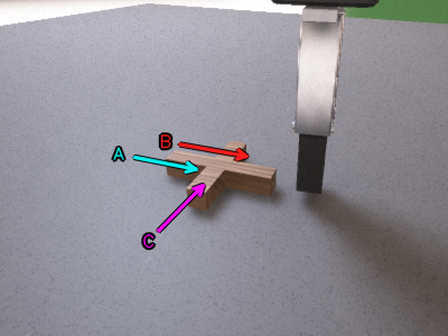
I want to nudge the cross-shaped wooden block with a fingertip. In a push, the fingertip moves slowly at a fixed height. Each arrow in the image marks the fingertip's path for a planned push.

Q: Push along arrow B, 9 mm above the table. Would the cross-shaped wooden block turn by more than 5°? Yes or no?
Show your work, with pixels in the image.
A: The push goes from (180, 144) to (246, 156).
In the image, it goes mostly right.
The center of mass is at (220, 172).
The push's line passes above the center of mass.
Pushing right, above the center of mass, turns it clockwise.
Answer: Yes
